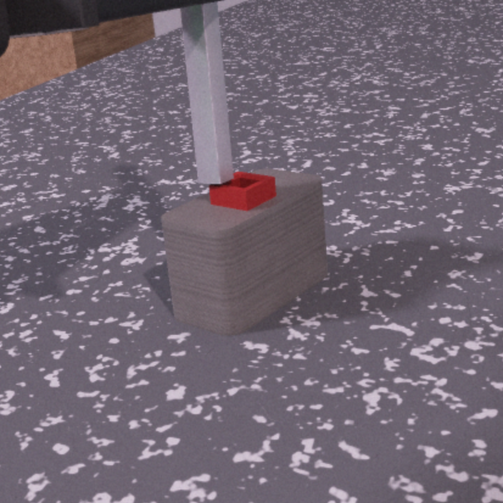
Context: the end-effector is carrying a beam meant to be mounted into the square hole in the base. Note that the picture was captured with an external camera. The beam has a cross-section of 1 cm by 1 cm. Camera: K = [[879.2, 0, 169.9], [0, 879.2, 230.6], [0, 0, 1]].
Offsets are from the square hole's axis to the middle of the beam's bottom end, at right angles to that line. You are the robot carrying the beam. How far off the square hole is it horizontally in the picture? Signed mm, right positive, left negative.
-9 mm

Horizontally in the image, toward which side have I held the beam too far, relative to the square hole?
The left.

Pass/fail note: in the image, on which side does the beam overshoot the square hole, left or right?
Left

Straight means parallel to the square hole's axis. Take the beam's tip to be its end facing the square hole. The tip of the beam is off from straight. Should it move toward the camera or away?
away
